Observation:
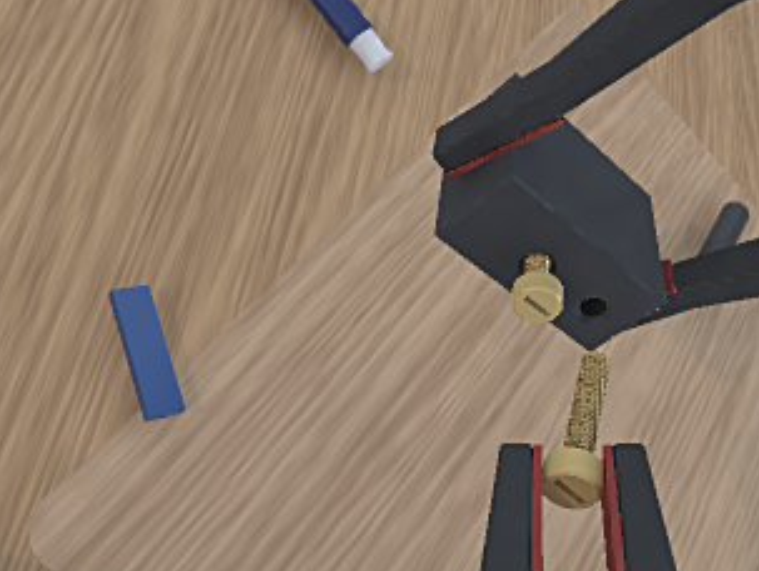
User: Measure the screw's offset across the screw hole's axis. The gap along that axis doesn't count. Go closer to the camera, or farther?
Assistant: Farther.

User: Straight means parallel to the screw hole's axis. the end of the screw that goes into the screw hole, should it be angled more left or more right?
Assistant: left

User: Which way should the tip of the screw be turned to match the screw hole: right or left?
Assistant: Left
